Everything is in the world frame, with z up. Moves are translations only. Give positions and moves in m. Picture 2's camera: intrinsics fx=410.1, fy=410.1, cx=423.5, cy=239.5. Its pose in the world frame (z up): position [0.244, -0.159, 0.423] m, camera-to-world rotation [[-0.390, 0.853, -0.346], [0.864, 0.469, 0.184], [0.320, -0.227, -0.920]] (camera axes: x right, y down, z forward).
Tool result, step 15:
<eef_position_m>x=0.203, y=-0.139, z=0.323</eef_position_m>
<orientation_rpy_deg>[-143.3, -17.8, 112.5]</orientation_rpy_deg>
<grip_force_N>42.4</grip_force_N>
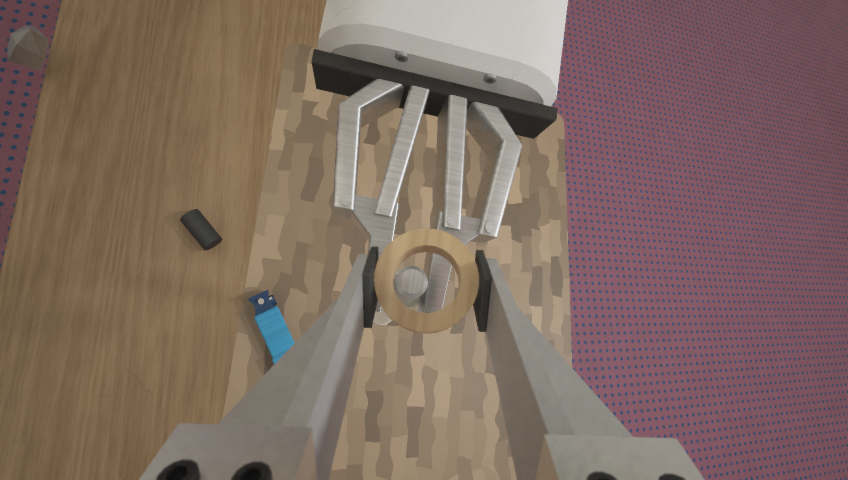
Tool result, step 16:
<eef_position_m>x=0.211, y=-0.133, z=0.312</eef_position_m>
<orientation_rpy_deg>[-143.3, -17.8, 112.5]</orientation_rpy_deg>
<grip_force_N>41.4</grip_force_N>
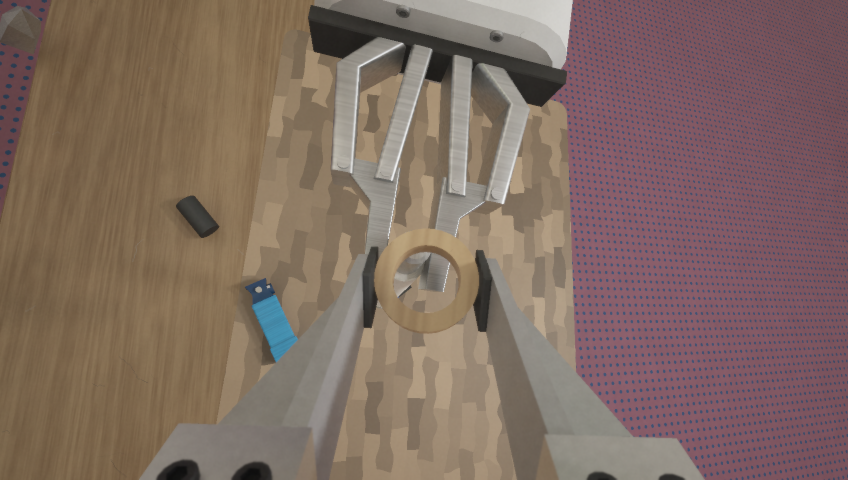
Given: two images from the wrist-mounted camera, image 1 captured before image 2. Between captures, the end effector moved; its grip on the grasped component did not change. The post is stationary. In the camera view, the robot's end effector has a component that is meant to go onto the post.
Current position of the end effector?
x=0.211, y=-0.133, z=0.312
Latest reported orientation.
[-143.3, -17.8, 112.5]
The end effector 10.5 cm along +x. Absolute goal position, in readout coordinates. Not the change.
x=0.316, y=-0.133, z=0.312
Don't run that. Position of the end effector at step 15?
x=0.203, y=-0.139, z=0.323
